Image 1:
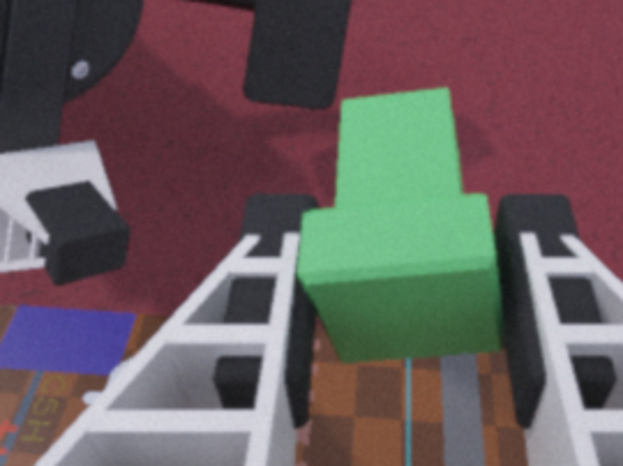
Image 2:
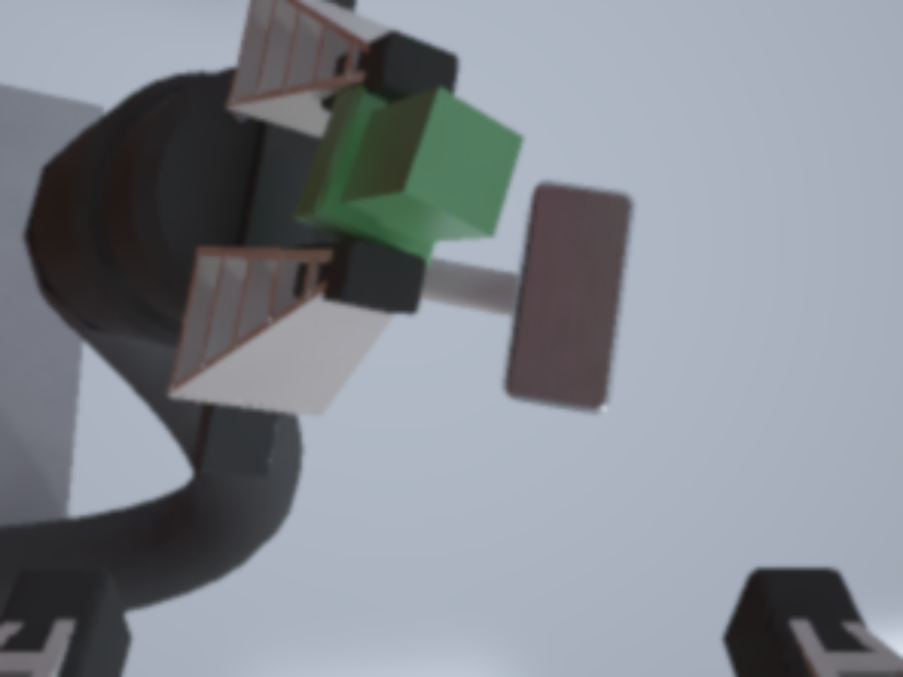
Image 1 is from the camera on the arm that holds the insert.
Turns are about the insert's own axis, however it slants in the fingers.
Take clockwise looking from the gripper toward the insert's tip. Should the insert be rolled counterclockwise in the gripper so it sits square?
No
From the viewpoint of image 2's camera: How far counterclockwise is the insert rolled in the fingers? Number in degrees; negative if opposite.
-10
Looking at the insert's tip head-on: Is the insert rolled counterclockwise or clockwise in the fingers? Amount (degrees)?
10° clockwise
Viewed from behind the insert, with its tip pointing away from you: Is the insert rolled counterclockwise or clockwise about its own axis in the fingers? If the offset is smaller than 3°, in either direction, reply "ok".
Counterclockwise
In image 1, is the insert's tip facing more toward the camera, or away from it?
Away
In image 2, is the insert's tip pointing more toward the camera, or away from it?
Toward
